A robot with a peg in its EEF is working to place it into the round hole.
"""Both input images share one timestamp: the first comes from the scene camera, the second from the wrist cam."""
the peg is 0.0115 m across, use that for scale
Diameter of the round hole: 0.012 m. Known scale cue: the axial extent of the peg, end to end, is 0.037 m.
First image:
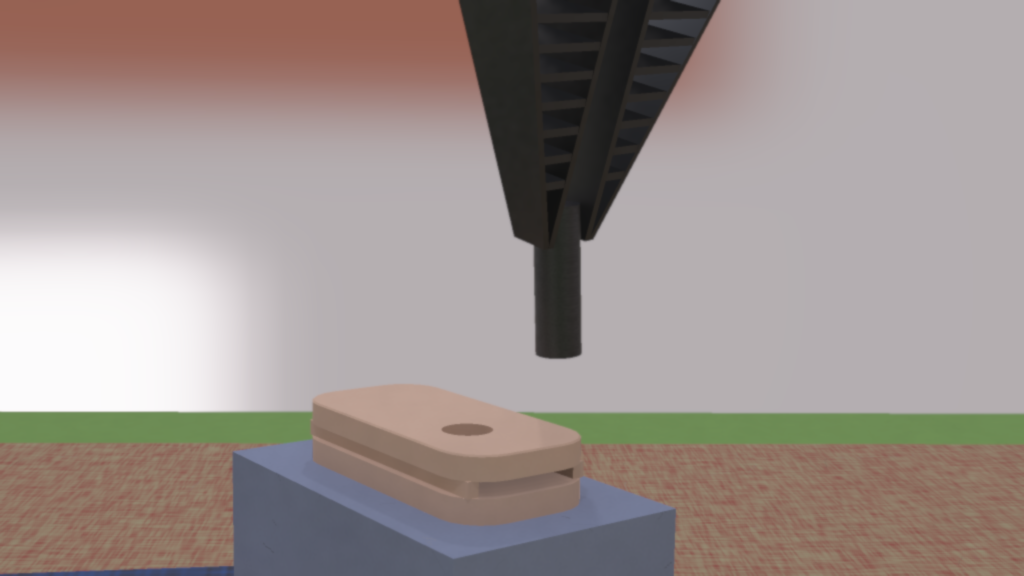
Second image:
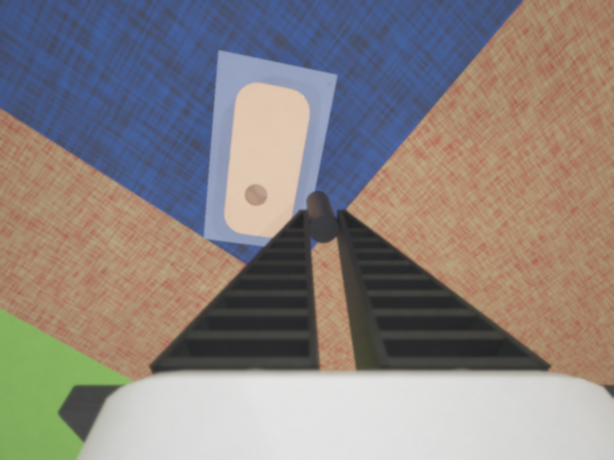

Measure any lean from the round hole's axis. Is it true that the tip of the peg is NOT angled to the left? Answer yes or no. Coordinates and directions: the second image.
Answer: yes

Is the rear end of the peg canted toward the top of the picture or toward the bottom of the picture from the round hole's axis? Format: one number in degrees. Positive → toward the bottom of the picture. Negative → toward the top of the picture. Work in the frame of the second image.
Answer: 1
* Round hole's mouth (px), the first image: (467, 429)
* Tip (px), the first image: (558, 353)
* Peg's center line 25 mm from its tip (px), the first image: (557, 253)
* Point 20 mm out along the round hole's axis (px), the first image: (468, 344)
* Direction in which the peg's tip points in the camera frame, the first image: [0.02, 0.98, 0.20]
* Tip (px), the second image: (317, 202)
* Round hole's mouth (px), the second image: (256, 195)
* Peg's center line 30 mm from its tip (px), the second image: (322, 223)
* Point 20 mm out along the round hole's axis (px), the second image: (253, 205)
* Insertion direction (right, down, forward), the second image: [-0.08, -0.34, 0.94]
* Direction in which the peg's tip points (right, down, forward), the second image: [0.00, -0.36, 0.93]
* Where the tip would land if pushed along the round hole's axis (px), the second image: (313, 195)
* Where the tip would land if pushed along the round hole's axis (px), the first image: (557, 409)

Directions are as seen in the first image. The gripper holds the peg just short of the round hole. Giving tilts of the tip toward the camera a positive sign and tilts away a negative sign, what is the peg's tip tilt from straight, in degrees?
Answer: -4°

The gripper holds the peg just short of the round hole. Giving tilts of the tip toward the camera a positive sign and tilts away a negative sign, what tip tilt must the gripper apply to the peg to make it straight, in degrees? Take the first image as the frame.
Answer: +4°
